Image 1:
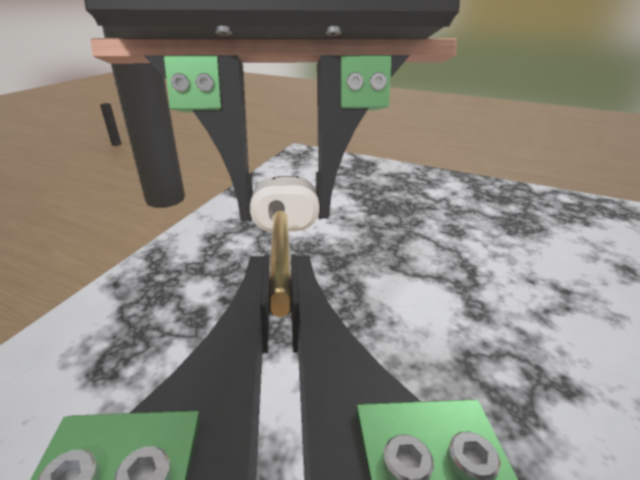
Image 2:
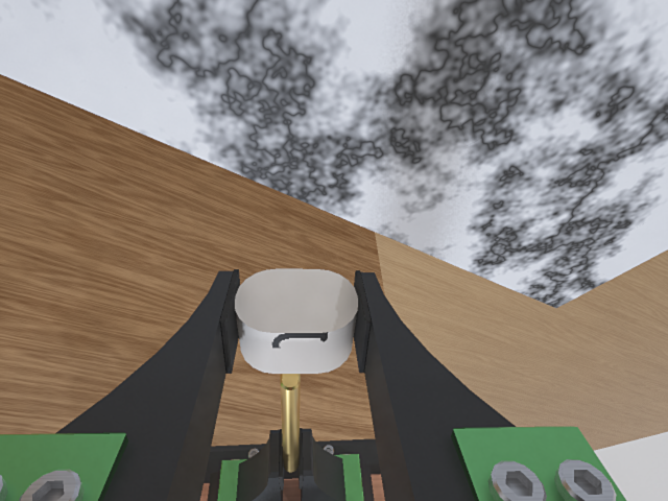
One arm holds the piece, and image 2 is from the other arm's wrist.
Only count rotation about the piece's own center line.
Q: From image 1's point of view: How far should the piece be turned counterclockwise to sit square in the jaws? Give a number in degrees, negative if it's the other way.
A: -1
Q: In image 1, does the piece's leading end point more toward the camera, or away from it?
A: away
